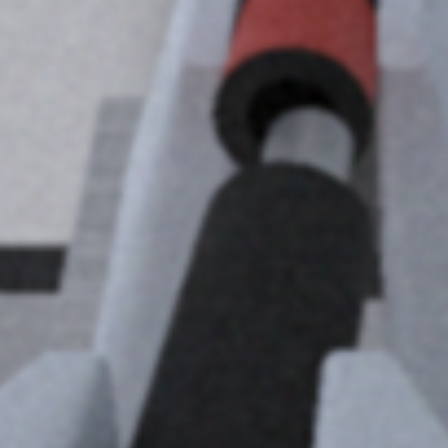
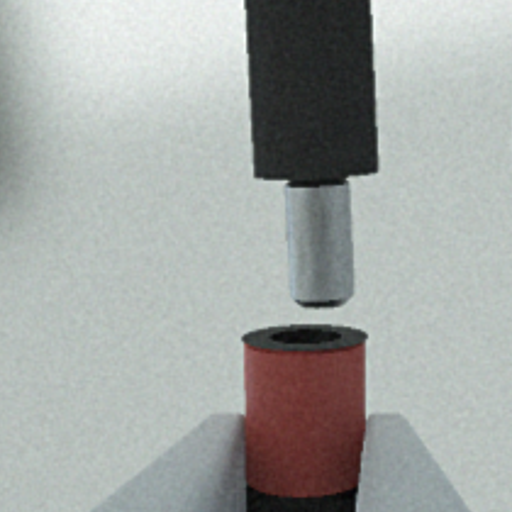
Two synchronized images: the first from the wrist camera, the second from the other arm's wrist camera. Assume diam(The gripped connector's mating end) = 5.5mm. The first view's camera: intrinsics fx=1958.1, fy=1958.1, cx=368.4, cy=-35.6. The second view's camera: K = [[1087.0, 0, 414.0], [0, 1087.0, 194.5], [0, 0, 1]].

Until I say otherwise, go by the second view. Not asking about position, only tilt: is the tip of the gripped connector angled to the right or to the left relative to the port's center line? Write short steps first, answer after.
Tip at (323, 304)
20 mm back along its center line: (311, 65)
If it were straight, that would be at (321, 65)
The difference has a component of 10.2 px to the left
At about 12.14 px/mm, that's 10.2 / 12.14 = 0.8 mm
Its back end leans asin(0.8 / 20) = 2° that way, so its tip points to the right
So: Right
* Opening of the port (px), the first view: (292, 118)
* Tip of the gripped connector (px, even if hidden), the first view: (312, 139)
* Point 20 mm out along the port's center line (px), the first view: (258, 289)
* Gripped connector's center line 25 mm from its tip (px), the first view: (252, 382)
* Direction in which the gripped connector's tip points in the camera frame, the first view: [0.10, -0.44, 0.89]
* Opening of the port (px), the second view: (305, 337)
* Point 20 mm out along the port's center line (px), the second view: (303, 99)
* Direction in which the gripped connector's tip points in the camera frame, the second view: [0.04, 0.99, 0.10]
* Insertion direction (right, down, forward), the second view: [0.00, 1.00, 0.08]
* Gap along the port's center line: 2.8 mm
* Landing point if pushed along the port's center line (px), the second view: (323, 337)
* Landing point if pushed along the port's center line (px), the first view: (315, 118)
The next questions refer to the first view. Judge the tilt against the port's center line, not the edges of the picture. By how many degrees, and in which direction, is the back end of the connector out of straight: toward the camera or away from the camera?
2°, away from the camera
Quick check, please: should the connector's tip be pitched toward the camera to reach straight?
No
